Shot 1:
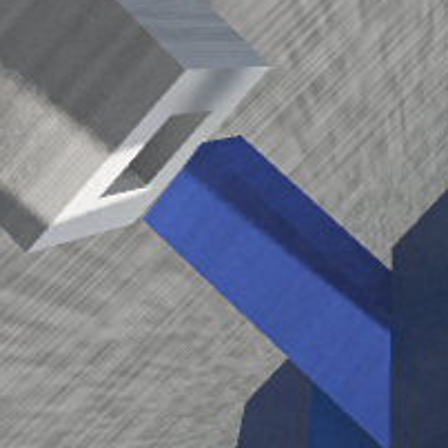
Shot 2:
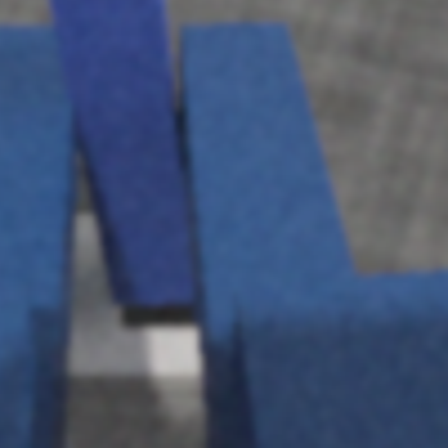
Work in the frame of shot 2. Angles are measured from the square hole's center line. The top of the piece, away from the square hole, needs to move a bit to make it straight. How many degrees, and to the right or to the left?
3° to the right
